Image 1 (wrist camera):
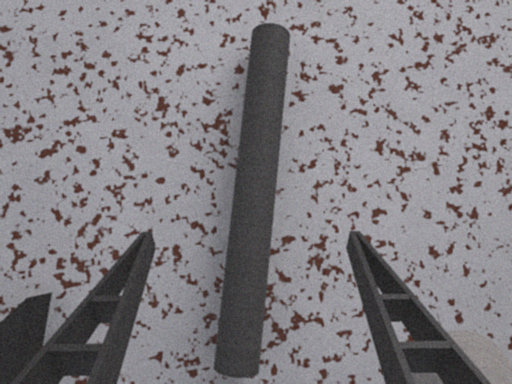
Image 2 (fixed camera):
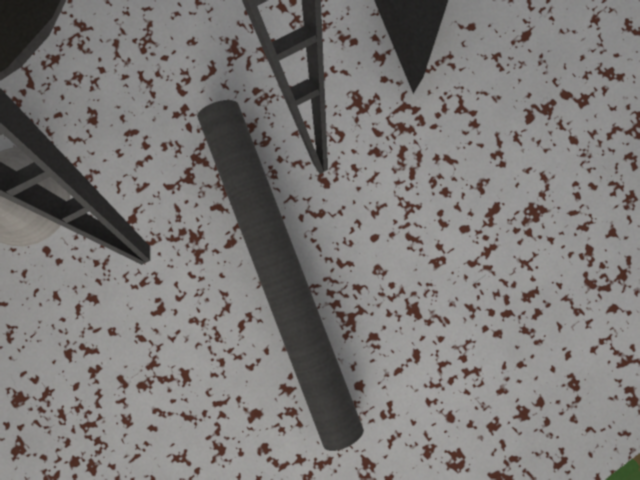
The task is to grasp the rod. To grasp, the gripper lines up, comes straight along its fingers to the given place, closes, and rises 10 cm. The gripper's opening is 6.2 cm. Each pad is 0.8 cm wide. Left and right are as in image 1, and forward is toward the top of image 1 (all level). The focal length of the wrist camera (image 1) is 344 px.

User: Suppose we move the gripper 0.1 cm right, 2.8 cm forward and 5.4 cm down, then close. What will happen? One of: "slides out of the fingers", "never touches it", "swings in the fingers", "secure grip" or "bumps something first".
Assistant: secure grip

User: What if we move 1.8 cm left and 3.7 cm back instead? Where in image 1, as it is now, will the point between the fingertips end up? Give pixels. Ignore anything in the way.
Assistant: [191, 364]

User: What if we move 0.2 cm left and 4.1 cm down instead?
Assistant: [246, 242]

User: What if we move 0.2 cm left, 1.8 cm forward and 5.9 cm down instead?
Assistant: [247, 207]
